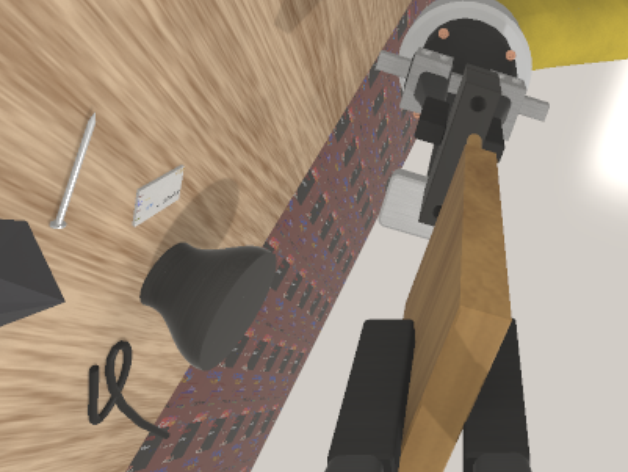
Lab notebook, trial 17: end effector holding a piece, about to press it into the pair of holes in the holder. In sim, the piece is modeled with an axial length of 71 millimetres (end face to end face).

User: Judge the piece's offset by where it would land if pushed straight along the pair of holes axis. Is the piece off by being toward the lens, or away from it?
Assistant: Away from the lens, 3.8 mm.
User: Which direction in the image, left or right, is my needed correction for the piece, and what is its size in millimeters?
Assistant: Right, 1.2 mm
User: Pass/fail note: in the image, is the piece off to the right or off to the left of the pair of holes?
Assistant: Off to the left
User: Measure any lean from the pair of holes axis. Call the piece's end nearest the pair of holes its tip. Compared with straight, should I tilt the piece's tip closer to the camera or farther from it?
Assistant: Farther from the camera.
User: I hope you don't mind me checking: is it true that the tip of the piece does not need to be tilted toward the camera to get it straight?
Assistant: Yes
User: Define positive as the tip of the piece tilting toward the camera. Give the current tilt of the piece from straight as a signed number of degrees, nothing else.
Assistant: 2
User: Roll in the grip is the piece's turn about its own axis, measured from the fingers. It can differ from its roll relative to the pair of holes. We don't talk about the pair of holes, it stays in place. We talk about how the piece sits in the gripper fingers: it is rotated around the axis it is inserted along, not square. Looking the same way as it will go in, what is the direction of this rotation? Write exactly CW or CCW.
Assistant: CW
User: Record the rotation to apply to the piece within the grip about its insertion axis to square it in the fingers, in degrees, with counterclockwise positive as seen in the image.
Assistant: +20°
